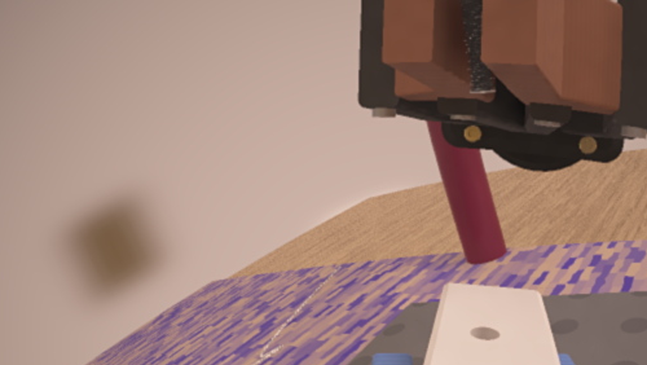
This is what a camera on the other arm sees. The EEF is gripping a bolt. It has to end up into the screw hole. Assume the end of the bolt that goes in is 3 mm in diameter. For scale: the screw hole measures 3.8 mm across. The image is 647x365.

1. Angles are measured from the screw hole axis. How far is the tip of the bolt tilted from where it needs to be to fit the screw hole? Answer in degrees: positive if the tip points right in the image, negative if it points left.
+7°

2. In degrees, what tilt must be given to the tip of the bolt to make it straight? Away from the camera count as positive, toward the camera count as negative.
-8°

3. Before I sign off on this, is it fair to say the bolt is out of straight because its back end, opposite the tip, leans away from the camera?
No

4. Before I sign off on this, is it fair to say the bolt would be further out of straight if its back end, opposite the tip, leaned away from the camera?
No

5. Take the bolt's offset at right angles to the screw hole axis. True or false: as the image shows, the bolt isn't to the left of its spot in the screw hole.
False

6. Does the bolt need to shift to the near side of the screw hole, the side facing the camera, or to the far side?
near

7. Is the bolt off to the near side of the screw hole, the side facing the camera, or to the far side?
far
